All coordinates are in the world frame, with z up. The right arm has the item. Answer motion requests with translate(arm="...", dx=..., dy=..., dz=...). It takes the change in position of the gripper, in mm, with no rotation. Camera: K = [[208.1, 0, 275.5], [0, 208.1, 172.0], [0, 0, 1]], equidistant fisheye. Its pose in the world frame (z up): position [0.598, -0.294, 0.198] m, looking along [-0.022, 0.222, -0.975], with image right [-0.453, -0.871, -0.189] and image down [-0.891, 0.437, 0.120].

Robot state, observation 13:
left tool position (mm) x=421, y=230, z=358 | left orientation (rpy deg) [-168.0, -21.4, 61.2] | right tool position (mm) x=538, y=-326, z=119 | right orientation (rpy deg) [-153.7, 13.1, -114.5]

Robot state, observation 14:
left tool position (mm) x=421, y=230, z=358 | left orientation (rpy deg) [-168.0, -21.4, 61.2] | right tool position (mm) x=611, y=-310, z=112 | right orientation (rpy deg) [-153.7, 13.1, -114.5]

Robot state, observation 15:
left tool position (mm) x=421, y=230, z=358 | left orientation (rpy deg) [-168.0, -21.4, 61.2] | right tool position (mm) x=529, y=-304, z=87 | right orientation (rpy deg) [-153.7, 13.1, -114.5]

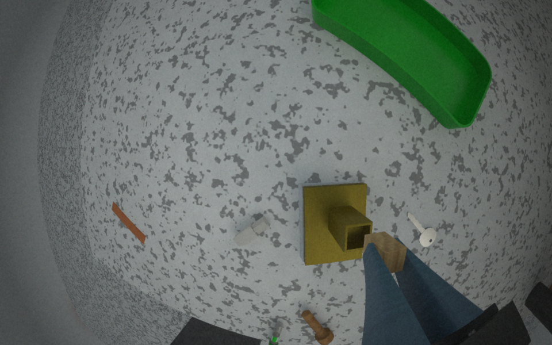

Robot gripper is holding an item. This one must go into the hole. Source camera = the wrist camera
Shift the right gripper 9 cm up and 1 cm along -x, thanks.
translate(arm="right", dx=-10, dy=0, dz=90)
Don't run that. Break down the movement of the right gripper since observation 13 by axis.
x=-9, y=22, z=-32
